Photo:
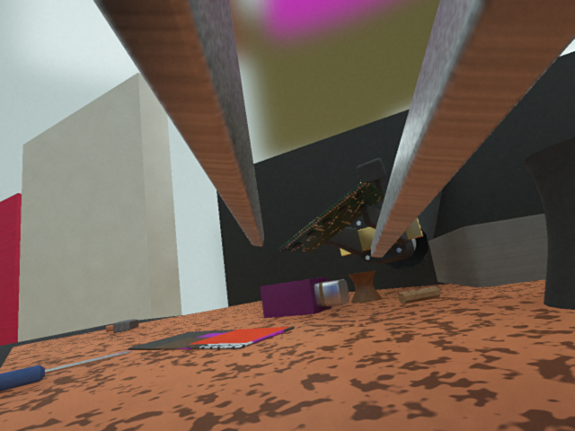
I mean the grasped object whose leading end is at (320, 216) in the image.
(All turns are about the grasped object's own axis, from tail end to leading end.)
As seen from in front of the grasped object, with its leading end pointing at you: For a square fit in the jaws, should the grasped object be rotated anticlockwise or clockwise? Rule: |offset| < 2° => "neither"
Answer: clockwise
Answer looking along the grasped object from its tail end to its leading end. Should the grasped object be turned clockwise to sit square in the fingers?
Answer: no
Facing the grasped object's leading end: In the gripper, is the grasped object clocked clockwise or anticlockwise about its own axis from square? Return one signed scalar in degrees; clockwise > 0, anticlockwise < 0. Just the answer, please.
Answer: -21
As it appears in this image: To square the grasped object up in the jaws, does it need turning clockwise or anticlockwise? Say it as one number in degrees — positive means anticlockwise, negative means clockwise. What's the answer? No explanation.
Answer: -21
